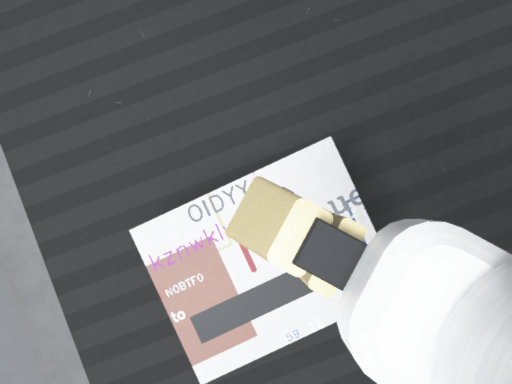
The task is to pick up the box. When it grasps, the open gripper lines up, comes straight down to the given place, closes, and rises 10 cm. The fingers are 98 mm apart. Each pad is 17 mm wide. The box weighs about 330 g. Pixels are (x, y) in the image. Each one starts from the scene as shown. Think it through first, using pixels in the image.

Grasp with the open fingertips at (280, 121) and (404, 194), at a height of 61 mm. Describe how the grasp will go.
Way in: clear.
The fingers overlap it by 28 mm from their tips.
They meet a corner or a slope.
That's too steep for friction to hold.
Answer: It slips out as the fingers close.

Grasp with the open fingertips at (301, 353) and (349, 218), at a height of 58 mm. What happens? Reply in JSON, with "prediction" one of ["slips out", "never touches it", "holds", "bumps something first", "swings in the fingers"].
Way in: a finger hits the box at (345, 215).
Answer: {"prediction": "bumps something first"}
